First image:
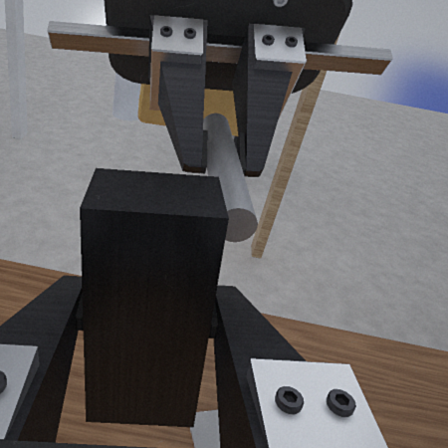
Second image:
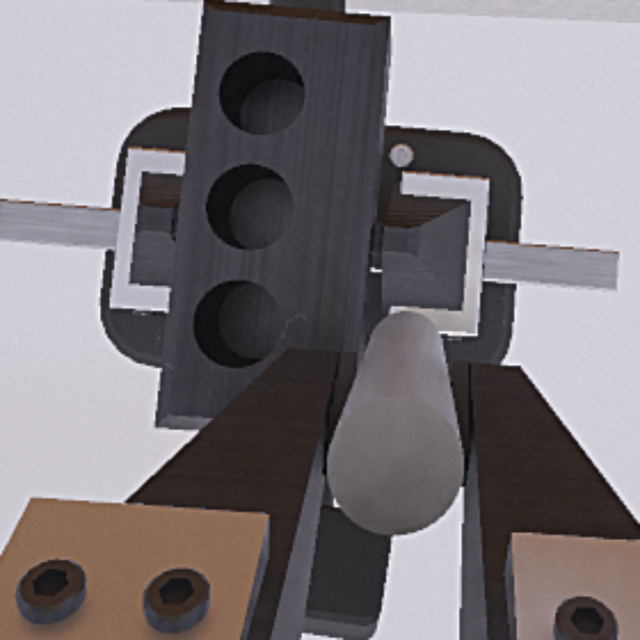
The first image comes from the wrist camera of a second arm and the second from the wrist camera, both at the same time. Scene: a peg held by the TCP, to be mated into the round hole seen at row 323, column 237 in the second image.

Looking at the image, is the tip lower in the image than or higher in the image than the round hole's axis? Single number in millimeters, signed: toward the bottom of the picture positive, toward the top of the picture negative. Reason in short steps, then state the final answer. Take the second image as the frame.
Tip at [406, 347], round hole at [237, 323]
Gap along the axis ≈ 0.6 mm
Pushed straight in, it lands at [406, 347]
Its miss has a component of 24.2 px toward the bottom of the picture
Scale that way ≈ 6.88 px/mm
Offset = 24.2 / 6.88 = 3.5 mm
Answer: 3.5
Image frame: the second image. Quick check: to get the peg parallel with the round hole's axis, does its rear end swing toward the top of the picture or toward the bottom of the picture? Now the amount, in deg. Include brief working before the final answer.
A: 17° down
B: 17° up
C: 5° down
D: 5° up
Tip at [406, 347]
50 mm back along its center line: [399, 421]
If it were straight, that would be at [405, 378]
The difference has a component of 43.6 px toward the bottom of the picture
At about 10.7 px/mm, that's 43.6 / 10.7 = 4.1 mm
Its rear end leans asin(4.1 / 50) = 5° that way, so its tip points toward the top of the picture
Answer: D
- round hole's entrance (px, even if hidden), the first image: [139, 225]
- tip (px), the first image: [236, 225]
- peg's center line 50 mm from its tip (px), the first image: [218, 143]
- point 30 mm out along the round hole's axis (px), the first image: [145, 176]
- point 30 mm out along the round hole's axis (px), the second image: [192, 332]
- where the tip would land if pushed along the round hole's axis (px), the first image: [236, 226]
